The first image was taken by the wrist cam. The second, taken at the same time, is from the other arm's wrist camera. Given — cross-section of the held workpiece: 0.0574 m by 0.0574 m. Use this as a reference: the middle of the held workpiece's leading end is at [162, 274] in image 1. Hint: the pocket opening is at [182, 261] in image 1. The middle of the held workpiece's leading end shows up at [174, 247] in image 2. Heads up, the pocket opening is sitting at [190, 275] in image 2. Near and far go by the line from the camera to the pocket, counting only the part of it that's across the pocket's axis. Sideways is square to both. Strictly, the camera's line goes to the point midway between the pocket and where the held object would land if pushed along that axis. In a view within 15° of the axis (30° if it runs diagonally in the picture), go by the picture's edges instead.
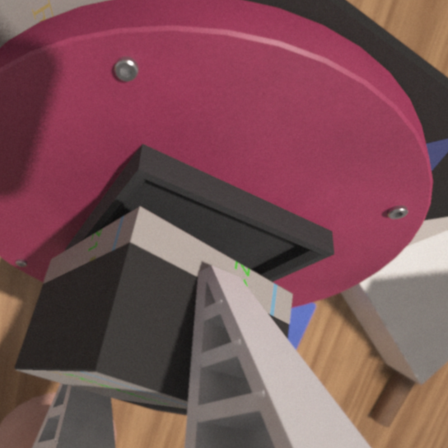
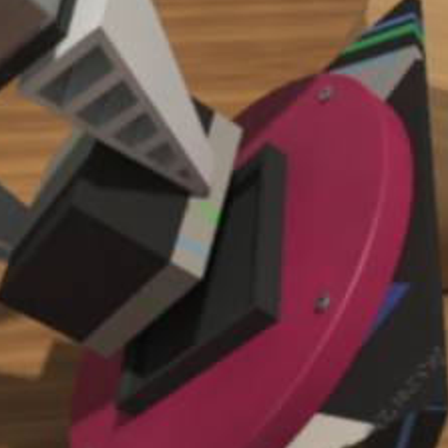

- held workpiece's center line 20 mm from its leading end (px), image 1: [149, 332]
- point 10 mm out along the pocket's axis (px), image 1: [179, 287]
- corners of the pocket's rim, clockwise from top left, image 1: [145, 185], [312, 255], [203, 306], [75, 266]
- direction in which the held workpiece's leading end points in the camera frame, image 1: [0.23, -0.91, 0.35]
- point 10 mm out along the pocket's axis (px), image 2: [164, 259]
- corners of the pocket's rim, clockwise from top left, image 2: [144, 255], [257, 157], [247, 301], [123, 391]
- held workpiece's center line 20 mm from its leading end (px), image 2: [117, 215]
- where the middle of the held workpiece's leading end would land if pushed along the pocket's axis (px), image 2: [192, 259]
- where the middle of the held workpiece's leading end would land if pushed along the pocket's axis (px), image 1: [164, 255]
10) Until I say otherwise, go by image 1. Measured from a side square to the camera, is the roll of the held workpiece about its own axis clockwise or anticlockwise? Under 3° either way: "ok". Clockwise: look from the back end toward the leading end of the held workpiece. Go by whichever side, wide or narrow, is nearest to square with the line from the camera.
clockwise
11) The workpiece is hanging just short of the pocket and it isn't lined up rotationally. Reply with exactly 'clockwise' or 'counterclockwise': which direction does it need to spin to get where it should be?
counterclockwise
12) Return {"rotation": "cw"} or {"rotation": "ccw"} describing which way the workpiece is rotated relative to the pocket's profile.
{"rotation": "cw"}
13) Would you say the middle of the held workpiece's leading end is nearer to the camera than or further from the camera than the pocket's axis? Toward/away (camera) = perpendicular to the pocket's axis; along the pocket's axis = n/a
nearer
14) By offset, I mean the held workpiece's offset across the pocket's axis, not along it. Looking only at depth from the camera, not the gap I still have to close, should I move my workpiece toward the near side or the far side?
Toward the far side.
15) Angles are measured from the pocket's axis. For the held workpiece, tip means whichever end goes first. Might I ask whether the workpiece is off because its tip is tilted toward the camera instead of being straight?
Yes
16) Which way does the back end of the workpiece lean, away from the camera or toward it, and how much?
Away from the camera, 3.7 degrees.
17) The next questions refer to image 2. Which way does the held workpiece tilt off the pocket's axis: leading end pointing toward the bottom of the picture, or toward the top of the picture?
up
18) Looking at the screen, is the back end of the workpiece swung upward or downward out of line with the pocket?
downward
